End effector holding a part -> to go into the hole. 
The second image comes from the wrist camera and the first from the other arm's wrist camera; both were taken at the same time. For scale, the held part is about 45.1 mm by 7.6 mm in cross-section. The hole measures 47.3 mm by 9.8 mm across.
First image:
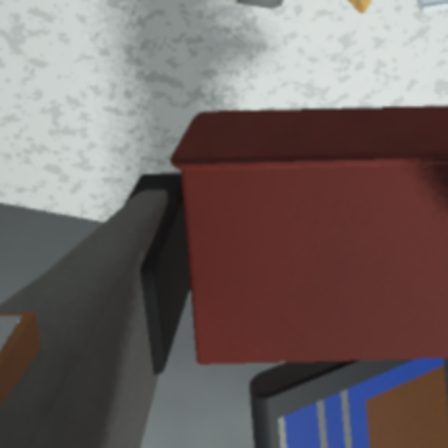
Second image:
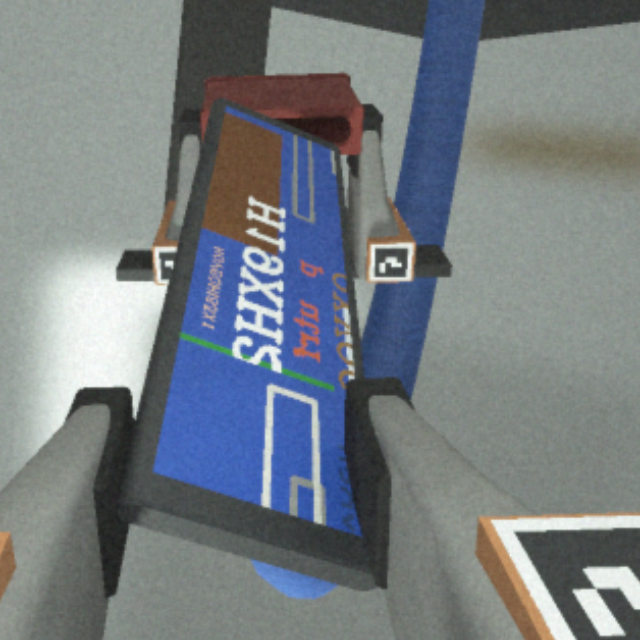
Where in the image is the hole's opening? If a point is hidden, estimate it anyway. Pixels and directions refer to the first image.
(344, 325)
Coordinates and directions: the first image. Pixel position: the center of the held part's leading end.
(355, 345)
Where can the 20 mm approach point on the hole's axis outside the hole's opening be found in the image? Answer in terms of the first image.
(346, 409)
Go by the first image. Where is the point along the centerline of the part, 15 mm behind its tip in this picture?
(361, 417)
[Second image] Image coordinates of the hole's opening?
(281, 132)
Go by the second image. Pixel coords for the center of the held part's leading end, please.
(276, 130)
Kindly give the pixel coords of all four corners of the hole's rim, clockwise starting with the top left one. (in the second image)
(211, 120), (351, 117), (350, 144), (213, 148)
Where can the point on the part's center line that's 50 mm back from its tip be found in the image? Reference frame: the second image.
(270, 227)
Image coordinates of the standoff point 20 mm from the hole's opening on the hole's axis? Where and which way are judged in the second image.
(284, 153)
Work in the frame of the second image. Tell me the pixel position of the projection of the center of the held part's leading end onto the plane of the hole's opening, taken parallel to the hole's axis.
(275, 122)
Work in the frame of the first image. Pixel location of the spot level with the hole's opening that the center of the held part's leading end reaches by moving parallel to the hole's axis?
(354, 309)
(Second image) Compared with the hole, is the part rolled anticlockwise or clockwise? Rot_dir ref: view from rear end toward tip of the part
Clockwise
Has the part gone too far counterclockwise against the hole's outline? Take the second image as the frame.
No
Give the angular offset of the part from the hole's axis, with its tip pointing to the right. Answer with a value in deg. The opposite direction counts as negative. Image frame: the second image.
5
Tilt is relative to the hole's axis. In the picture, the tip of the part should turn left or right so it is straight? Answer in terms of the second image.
left
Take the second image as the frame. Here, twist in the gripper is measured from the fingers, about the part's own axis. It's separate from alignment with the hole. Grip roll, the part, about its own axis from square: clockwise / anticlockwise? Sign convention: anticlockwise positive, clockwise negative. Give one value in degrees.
-25
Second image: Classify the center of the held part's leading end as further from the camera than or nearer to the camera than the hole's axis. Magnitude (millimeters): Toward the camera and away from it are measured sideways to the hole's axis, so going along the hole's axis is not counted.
Nearer, 4 mm
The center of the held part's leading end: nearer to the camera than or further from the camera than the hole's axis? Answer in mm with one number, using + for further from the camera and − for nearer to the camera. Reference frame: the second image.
-4
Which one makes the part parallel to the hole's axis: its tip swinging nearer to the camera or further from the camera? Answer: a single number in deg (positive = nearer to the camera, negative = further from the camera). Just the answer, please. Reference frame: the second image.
-11
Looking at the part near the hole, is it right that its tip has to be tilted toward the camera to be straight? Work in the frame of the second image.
No
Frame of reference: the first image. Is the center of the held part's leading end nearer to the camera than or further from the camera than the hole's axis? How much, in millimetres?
Further, 4 mm
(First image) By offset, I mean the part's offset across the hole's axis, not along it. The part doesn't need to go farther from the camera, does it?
No, it doesn't.
